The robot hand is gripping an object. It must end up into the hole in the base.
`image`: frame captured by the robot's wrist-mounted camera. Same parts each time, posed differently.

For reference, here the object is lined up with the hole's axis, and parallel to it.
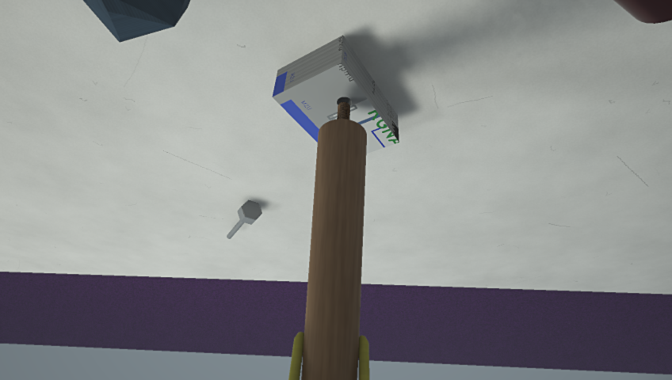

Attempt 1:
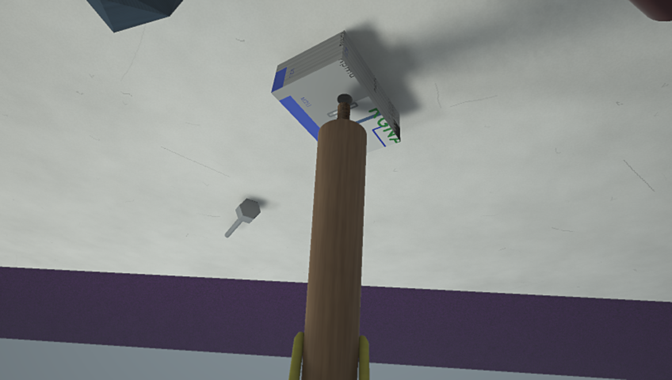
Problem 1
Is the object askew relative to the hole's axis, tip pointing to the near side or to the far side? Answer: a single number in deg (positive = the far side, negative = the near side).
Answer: 0
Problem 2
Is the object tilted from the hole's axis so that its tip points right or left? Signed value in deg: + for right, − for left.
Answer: -1
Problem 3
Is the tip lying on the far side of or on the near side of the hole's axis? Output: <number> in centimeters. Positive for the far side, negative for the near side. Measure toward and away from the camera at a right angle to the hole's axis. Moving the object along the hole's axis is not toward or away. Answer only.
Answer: 0.37
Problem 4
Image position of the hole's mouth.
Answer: (344, 99)

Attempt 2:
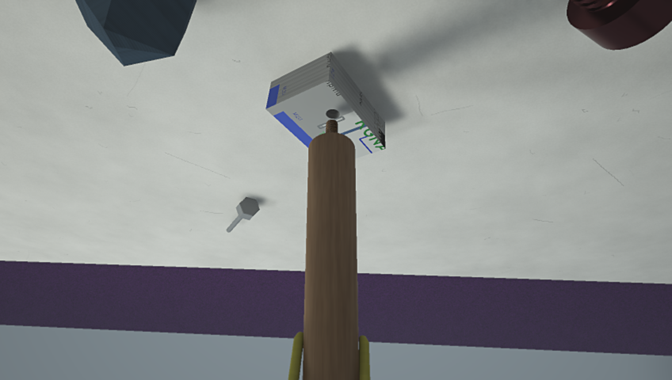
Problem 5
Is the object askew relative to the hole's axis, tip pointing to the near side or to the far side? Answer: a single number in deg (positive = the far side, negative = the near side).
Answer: 9
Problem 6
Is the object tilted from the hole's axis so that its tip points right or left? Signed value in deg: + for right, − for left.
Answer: -3
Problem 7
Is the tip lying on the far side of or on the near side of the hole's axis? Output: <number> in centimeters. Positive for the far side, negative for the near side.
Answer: -0.17
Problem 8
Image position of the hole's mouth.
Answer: (332, 114)

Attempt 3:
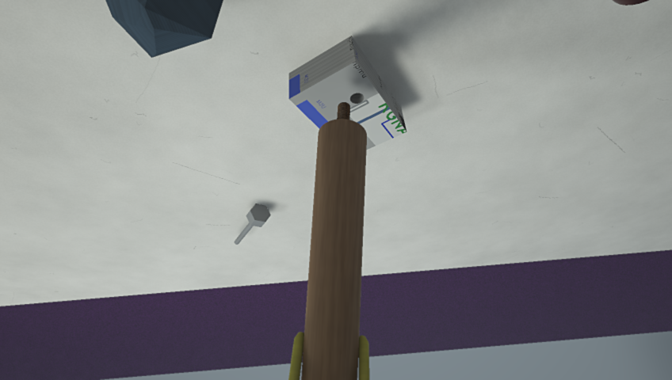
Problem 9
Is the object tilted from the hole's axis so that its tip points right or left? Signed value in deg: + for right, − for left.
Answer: 7
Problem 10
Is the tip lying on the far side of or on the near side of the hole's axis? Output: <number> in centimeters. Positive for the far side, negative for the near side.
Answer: -0.81
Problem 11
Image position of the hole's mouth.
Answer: (357, 98)
